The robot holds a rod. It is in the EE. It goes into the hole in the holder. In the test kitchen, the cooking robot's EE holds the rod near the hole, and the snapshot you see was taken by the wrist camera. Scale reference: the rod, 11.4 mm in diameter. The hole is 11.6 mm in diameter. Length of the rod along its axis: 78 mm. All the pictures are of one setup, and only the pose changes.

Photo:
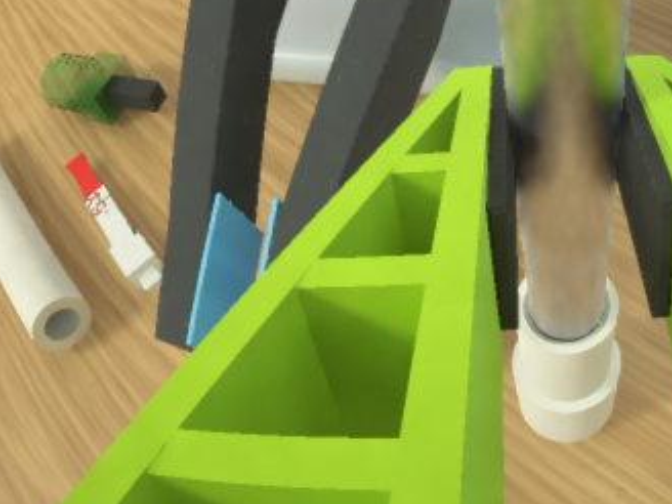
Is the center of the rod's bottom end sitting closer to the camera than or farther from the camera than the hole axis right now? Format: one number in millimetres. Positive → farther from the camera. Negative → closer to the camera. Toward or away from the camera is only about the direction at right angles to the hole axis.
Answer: 0

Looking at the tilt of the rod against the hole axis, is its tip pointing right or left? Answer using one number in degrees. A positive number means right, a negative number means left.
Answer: 0

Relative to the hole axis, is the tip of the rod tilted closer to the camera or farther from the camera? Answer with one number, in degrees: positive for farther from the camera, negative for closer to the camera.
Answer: 0

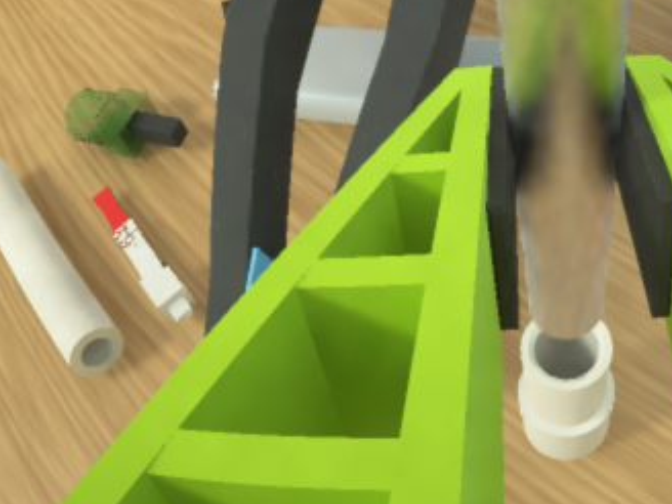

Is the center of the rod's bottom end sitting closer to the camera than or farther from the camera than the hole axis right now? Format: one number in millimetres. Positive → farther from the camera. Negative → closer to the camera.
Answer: 0

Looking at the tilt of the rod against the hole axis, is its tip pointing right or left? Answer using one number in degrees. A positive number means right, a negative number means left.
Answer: 0

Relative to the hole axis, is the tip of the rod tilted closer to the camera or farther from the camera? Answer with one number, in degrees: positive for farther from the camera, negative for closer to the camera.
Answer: 0

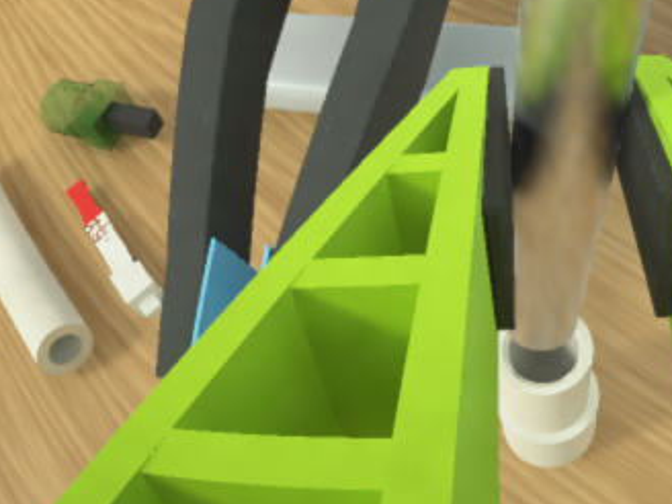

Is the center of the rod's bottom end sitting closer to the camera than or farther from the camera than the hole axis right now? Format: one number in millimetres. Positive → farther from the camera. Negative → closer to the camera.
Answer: 2

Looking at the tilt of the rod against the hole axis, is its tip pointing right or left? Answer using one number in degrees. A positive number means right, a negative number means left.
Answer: -6

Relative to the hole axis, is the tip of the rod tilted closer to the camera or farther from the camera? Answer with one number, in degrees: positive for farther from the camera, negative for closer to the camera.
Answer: -3

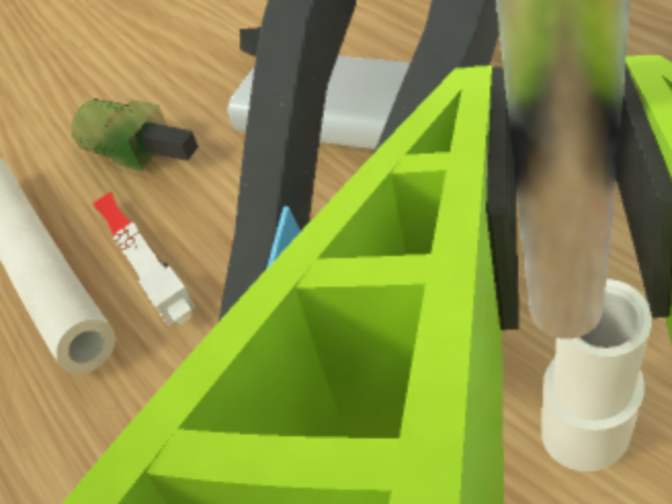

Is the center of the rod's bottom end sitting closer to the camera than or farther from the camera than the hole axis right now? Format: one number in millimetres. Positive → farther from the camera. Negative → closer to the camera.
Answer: -6

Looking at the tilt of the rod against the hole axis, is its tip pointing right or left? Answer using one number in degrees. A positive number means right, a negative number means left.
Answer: 1

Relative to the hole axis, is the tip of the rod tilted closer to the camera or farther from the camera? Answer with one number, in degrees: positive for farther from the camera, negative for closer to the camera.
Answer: 10

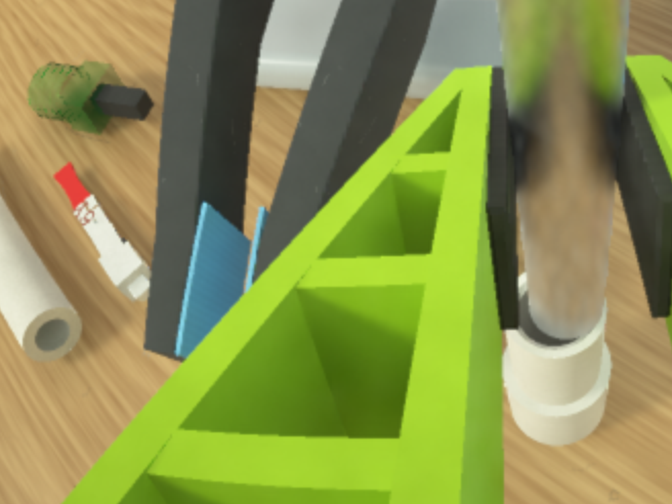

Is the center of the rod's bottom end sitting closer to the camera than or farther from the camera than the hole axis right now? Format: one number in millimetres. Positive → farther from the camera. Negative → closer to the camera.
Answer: 1

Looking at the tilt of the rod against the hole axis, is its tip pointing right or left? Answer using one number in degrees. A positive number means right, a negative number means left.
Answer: 0

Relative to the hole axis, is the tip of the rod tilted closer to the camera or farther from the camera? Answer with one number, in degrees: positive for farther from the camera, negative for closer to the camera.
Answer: 0

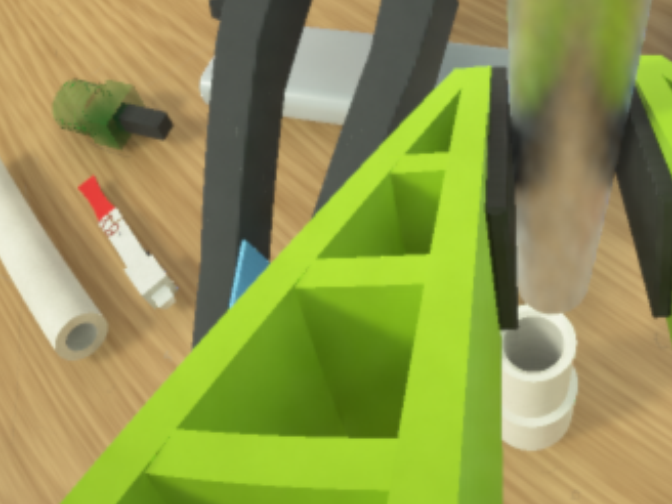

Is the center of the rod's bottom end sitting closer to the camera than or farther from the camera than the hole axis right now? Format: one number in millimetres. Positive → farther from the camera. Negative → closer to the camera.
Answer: 0

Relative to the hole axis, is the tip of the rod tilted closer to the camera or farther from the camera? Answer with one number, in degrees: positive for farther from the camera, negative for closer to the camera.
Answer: 7

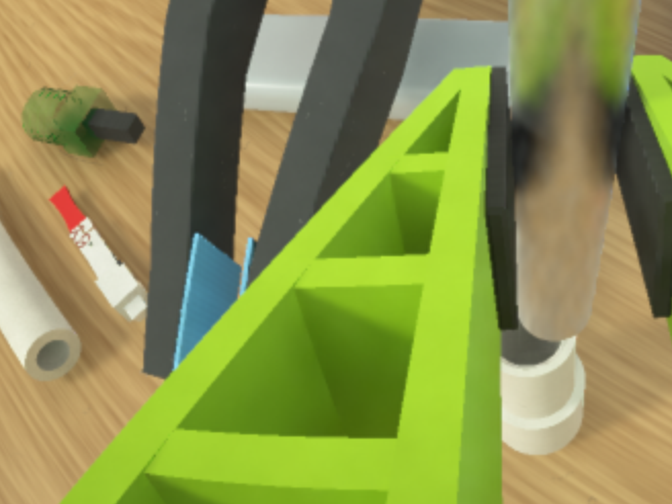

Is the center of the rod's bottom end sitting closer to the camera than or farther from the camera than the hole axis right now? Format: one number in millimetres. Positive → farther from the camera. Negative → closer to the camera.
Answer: 0

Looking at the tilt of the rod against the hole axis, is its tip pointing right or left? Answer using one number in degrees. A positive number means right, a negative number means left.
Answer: -3

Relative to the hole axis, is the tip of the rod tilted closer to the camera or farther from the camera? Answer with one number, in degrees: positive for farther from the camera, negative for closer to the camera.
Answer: 0

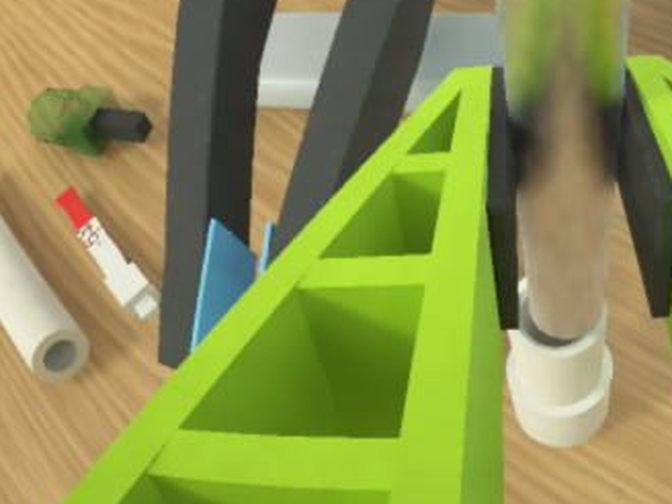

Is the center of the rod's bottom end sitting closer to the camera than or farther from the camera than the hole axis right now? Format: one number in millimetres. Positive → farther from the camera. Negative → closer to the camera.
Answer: -1

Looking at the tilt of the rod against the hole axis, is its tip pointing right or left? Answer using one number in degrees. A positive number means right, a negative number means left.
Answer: -1

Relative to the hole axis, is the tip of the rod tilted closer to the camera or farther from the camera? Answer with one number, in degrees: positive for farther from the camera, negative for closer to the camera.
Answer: 1
